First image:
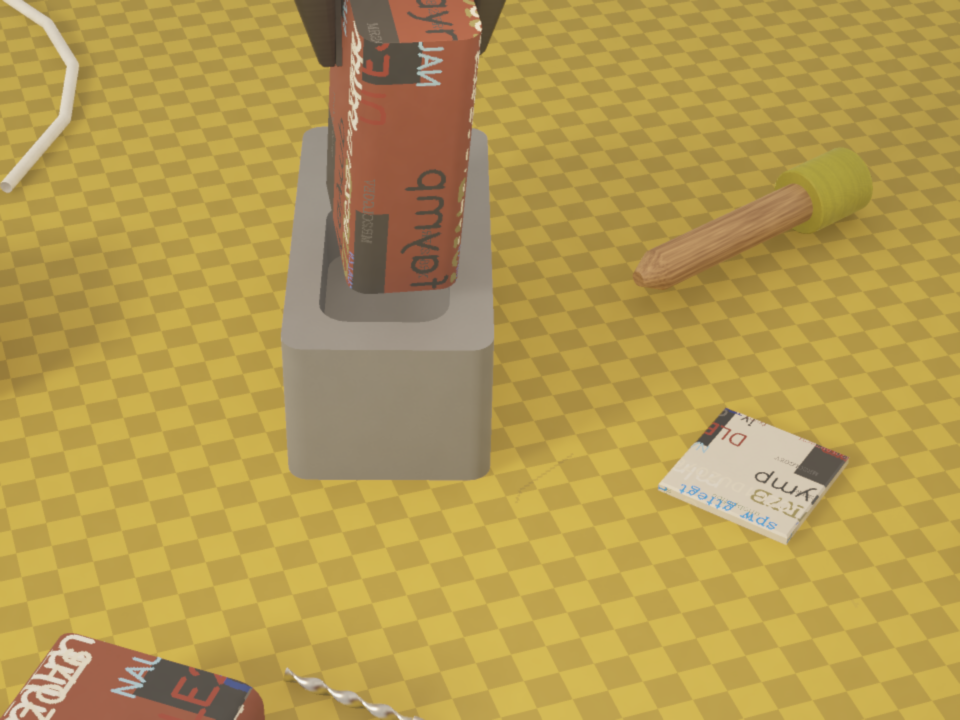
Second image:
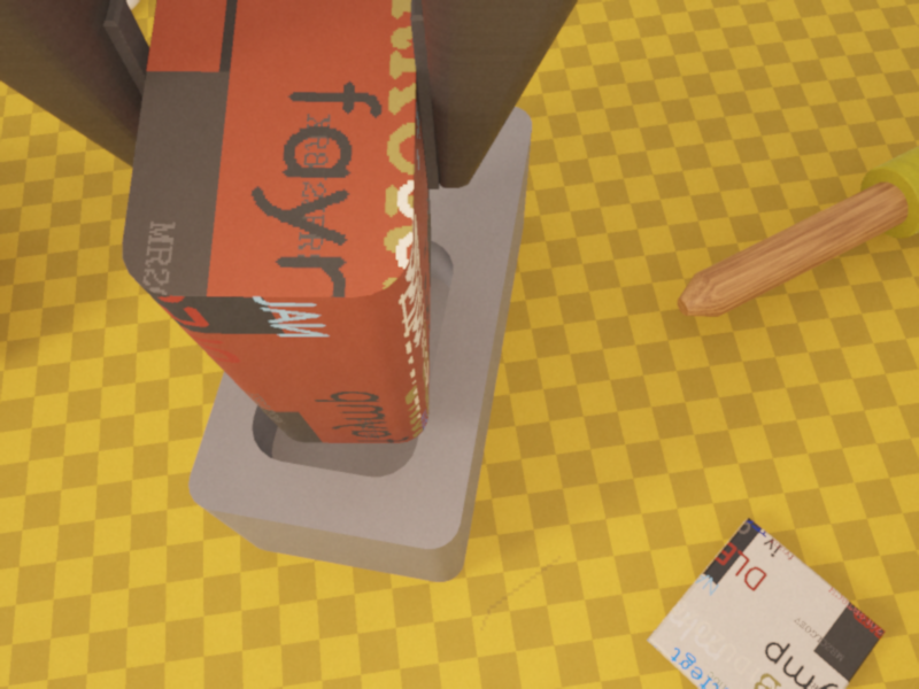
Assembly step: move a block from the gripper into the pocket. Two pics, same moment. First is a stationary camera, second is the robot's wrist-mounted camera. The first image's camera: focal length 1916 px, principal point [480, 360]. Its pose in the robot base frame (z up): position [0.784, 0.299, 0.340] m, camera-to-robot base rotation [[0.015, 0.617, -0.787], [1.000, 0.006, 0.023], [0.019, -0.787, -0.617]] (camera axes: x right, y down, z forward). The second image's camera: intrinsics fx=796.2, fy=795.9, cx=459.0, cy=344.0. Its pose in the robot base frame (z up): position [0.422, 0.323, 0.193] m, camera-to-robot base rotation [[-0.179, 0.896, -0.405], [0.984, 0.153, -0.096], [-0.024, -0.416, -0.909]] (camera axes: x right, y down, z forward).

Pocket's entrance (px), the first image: [386, 260]
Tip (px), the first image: [390, 227]
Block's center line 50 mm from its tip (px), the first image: [399, 76]
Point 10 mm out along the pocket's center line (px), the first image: [385, 229]
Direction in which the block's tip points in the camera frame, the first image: [-0.08, 0.71, 0.70]
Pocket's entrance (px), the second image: [356, 343]
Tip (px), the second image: [357, 318]
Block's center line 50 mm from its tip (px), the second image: [320, 202]
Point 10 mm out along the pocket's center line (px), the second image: [349, 322]
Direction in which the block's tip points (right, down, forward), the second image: [-0.02, 0.30, 0.95]
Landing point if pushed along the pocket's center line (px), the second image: [363, 338]
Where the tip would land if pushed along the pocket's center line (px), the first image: [390, 257]

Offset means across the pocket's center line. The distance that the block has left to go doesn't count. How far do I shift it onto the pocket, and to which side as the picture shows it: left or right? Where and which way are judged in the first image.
1.2 mm to the left

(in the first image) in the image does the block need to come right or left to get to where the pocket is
left

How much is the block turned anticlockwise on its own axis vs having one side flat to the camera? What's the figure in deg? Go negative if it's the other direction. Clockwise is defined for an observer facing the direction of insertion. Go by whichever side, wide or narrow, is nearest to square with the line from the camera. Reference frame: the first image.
11

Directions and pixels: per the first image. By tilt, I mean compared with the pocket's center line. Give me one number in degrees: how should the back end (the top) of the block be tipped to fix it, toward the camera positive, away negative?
-6°

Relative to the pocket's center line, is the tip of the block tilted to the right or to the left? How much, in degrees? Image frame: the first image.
Left, 3°

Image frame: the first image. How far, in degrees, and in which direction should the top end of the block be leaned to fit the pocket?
3° to the left

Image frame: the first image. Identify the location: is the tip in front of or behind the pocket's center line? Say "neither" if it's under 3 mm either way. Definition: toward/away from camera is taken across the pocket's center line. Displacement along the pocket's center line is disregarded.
neither

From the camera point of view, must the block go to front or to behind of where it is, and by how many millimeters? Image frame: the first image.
To front, 1.3 mm

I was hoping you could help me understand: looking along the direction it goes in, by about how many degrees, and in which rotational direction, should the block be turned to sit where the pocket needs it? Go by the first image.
10° clockwise

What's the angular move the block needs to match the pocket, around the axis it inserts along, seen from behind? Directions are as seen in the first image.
10 degrees clockwise
